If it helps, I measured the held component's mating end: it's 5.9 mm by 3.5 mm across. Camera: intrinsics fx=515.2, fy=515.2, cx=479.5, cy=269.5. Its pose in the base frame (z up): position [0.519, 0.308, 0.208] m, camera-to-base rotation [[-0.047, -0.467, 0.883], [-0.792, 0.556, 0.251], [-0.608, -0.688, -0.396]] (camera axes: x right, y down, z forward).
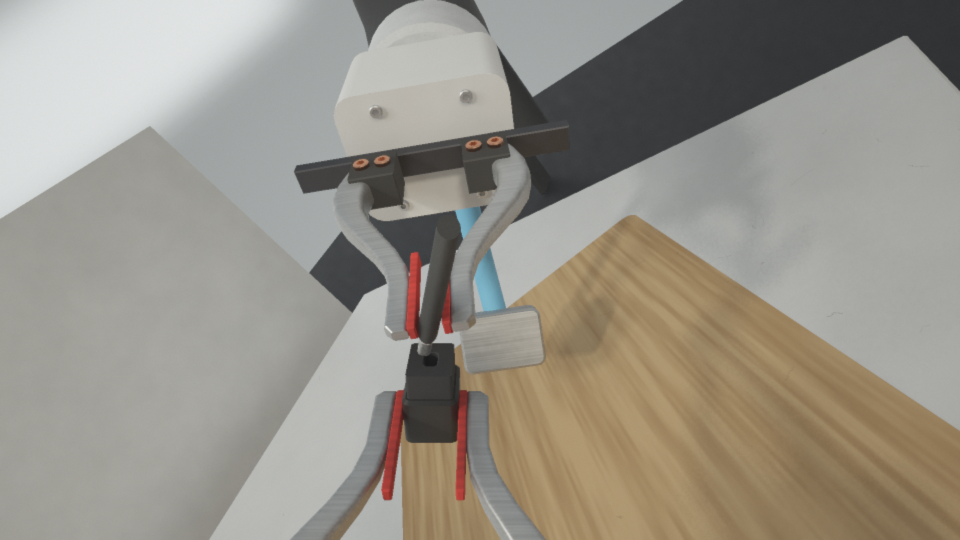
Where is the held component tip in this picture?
[424, 347]
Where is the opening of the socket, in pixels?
[430, 359]
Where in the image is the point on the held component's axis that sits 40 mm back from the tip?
[448, 230]
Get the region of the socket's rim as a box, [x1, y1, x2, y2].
[423, 352, 438, 366]
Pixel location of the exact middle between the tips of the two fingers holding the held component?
[430, 331]
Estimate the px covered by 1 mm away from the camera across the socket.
2.2
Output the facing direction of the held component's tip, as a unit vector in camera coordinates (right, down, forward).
[-0.20, 0.77, 0.61]
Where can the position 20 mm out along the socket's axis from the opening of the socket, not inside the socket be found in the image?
[427, 298]
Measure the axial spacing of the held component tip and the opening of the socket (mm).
4.1 mm
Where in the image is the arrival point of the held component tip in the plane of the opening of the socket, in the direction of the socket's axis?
[425, 359]
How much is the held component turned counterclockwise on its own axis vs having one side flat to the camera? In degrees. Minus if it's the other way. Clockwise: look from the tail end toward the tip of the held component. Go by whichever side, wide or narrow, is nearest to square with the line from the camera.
+4
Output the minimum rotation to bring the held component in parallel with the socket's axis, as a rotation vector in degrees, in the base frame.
[-11, 9, 7]
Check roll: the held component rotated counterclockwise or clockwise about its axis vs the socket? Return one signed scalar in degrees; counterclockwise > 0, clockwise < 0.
+1
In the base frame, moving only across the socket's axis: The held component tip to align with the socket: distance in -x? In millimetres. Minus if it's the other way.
-0.3
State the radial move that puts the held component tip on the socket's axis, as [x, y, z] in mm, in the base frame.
[0.3, -1.3, -1.0]
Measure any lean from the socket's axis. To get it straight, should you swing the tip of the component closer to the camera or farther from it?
closer
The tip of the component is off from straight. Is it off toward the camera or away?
away
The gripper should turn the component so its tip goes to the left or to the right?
So the tip goes to the right.
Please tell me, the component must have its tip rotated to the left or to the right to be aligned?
To the right.
